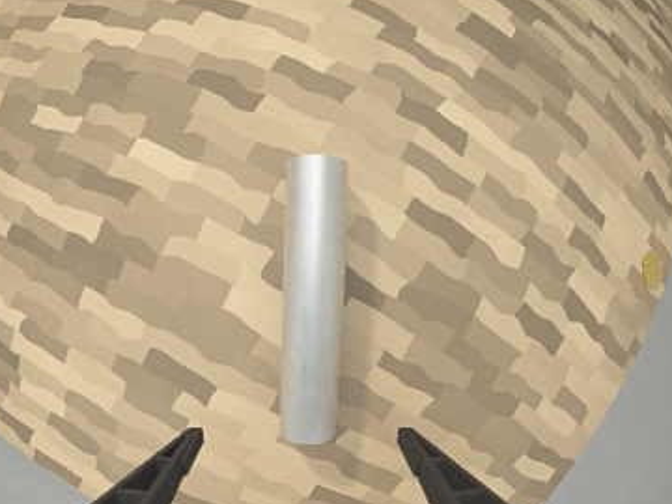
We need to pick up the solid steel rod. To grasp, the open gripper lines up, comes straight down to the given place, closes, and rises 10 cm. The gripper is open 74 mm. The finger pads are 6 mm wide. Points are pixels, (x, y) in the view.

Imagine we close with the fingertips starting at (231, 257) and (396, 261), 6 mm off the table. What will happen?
It's held firmly, and lifts cleanly.
